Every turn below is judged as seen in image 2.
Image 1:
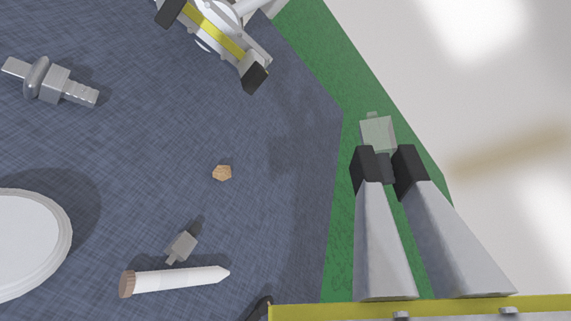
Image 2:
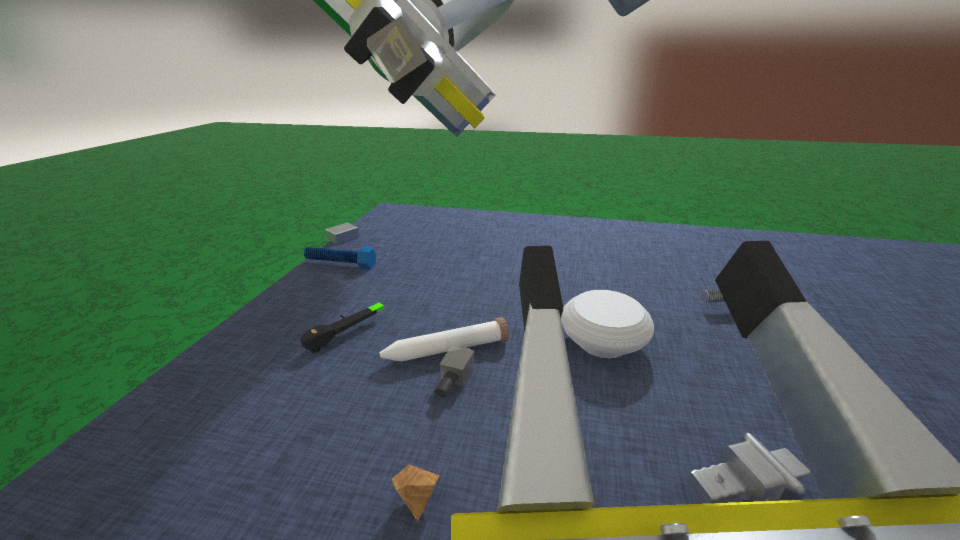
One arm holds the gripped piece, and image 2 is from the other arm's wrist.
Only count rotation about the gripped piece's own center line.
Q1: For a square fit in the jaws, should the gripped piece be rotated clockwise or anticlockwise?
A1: Anticlockwise
